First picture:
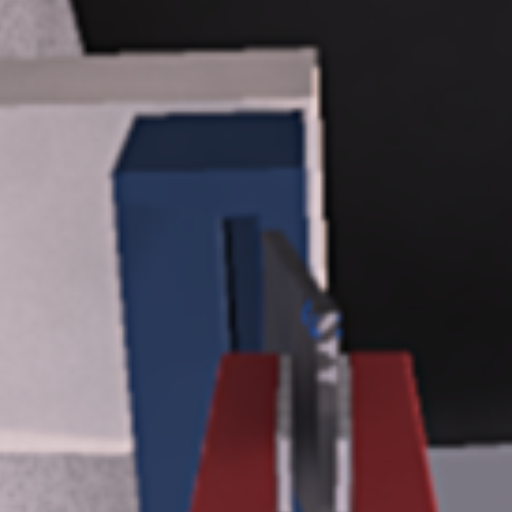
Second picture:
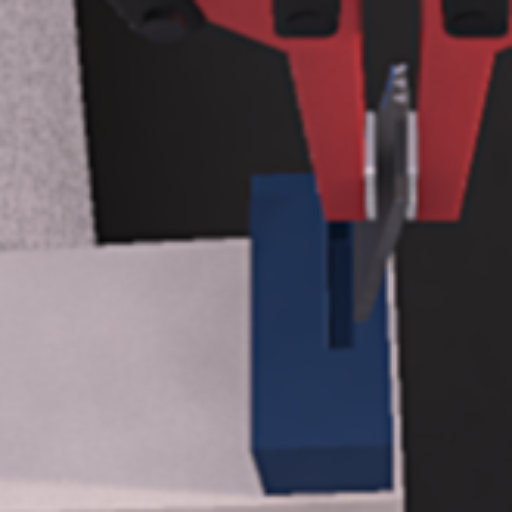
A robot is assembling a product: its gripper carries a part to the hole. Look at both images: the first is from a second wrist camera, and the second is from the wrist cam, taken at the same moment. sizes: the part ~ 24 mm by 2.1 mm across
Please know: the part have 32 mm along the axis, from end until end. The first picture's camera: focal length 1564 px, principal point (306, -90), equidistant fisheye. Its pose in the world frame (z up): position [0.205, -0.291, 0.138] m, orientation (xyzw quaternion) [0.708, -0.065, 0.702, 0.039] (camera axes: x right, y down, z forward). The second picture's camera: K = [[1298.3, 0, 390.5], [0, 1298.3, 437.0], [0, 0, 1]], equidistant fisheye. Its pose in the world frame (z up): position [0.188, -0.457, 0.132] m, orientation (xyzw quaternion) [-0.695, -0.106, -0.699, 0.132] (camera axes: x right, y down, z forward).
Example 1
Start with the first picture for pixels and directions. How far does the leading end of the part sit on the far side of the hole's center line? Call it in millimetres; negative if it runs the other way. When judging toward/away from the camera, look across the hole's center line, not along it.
-1

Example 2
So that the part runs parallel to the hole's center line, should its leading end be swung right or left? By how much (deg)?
10 degrees right

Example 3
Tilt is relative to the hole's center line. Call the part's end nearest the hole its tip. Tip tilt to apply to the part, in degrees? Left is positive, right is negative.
-10°

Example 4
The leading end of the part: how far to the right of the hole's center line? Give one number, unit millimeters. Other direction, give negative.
3

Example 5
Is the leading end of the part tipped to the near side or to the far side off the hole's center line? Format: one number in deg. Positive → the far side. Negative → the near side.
7
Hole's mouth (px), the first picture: (243, 321)
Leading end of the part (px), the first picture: (272, 330)
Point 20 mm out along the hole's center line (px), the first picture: (235, 396)
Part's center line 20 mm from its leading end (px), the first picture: (305, 389)
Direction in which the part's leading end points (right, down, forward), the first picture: [-0.19, -0.04, 0.98]
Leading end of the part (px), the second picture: (360, 255)
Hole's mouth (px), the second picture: (339, 272)
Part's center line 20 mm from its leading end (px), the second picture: (384, 180)
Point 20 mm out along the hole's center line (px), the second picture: (334, 210)
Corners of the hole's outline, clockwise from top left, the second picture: (326, 203), (348, 202), (352, 345), (329, 346)
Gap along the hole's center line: 4 mm
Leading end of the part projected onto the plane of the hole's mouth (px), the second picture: (361, 267)
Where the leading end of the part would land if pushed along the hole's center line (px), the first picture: (273, 315)

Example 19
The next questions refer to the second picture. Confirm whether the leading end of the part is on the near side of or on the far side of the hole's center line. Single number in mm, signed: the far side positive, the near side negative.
1
